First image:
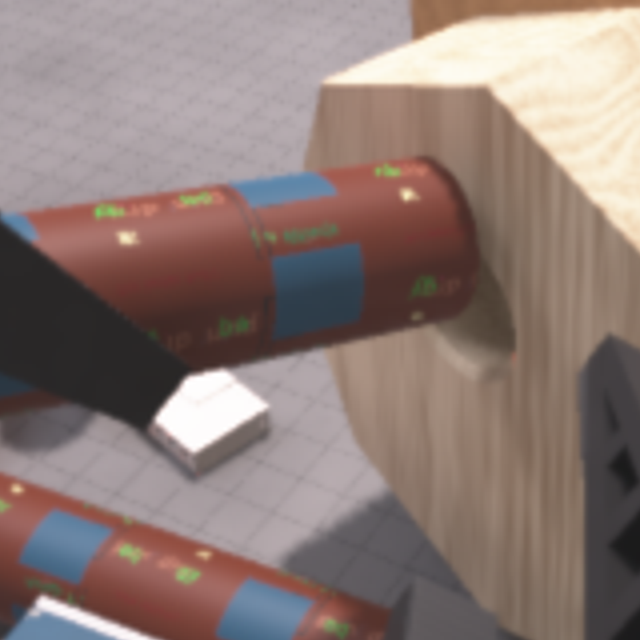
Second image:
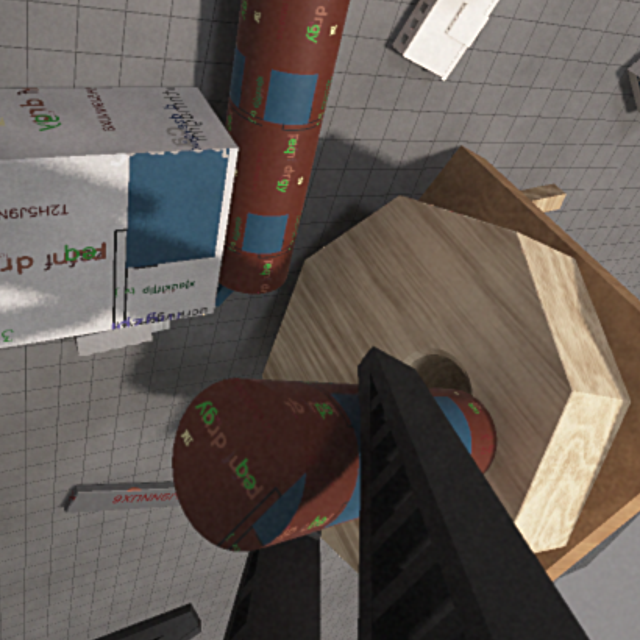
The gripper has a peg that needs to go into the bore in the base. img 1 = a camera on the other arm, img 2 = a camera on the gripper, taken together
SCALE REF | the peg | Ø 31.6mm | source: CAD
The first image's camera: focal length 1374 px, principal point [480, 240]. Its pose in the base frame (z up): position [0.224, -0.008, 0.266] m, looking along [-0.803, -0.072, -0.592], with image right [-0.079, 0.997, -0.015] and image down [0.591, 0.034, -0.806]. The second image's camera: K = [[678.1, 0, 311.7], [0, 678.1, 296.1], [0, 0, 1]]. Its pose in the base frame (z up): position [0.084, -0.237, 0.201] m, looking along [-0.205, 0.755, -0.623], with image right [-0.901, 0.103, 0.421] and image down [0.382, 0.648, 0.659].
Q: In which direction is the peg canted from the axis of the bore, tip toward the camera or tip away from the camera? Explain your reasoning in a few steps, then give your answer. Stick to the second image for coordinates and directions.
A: Tip at [448, 437]
50 mm back along its center line: [381, 445]
If it were straight, that would be at [343, 430]
The difference has a component of 34.9 px toward the camera
At about 2.77 px/mm, that's 34.9 / 2.77 = 12.6 mm
Its rear end leans asin(12.6 / 50) = 15° that way, so its tip points away from the camera
=> away
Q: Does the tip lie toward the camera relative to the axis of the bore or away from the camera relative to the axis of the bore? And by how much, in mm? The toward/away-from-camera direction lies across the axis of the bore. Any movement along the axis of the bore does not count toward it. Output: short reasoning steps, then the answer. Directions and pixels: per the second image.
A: The second image: tip at [448, 437], bore at [428, 399]
The first image: tip at [432, 238], bore at [455, 301]
Let g be the gap along the axis, d the offset away from the second image's camera, and s the offset downward in the second image
s ≈ 11.8 mm
In the second image it looks -7.8 mm out along the axis: 0.6 g + 0.8 d - 0.03 s = -7.8
In the first image it looks -1.9 mm out along the axis: 0.87 g + 0.01 d - 0.49 s = -1.9
Solving: g = 4.6 mm, d = -12.8 mm
=> toward, 12.8 mm
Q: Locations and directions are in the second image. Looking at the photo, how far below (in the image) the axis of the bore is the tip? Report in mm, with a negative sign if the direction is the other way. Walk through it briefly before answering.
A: Tip at [448, 437], bore at [428, 399]
Gap along the axis ≈ 4.6 mm
Pushed straight in, it lands at [457, 437]
Its miss has a component of 35.4 px down in the image
Scale that way ≈ 3.0 px/mm
Offset = 35.4 / 3.0 = 11.8 mm
=> +11.8
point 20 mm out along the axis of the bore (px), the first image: [375, 346]
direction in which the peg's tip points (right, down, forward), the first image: [0.82, -0.15, 0.55]
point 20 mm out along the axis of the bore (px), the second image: [391, 395]
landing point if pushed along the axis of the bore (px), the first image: [450, 229]
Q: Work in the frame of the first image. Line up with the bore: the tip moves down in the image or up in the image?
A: down
